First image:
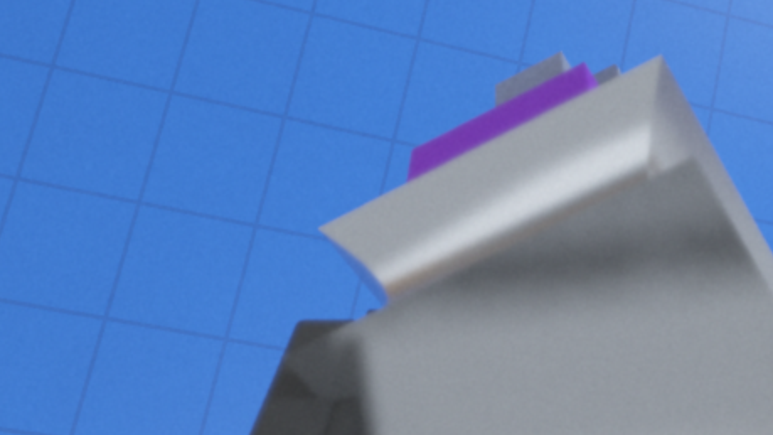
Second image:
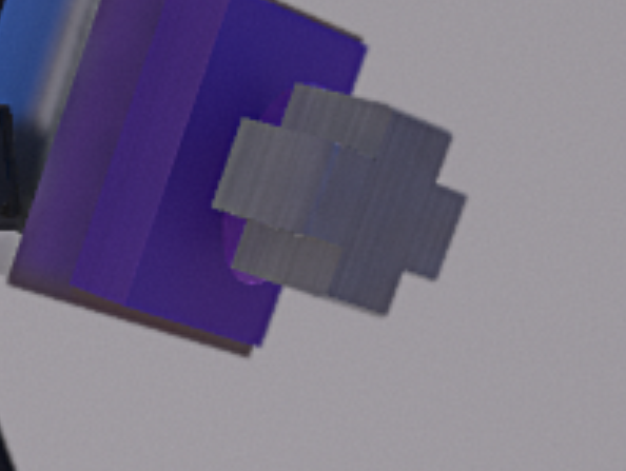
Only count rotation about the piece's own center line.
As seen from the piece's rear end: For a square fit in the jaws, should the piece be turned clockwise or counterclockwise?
clockwise

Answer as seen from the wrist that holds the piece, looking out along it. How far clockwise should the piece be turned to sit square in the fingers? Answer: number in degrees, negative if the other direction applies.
28
